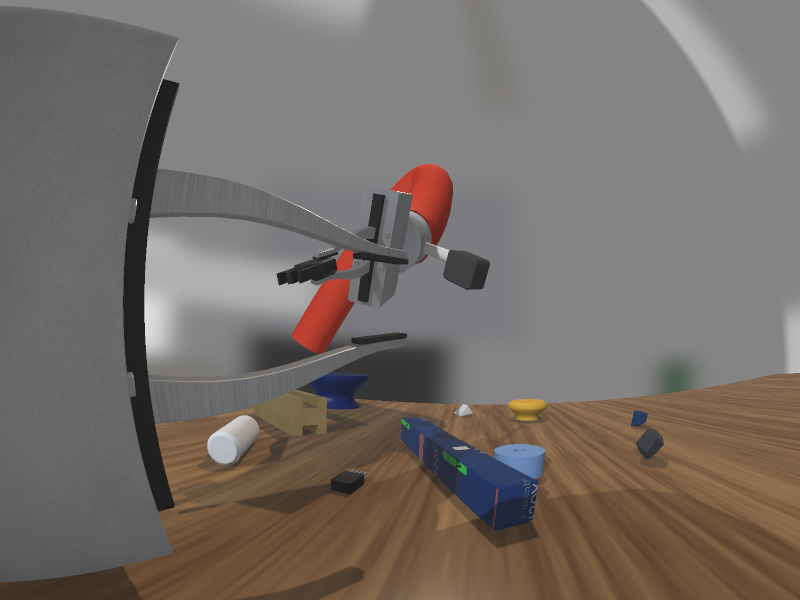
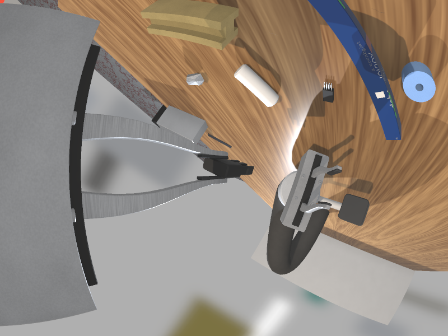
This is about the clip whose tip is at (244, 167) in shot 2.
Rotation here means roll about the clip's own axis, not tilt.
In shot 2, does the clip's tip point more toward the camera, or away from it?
Away
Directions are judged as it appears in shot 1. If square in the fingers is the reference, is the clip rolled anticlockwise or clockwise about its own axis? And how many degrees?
Anticlockwise, 17.7°
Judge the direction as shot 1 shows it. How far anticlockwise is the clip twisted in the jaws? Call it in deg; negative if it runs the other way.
17.7
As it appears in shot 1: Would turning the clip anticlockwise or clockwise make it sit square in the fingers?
Clockwise
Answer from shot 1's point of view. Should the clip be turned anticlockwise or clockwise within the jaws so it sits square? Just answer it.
Clockwise
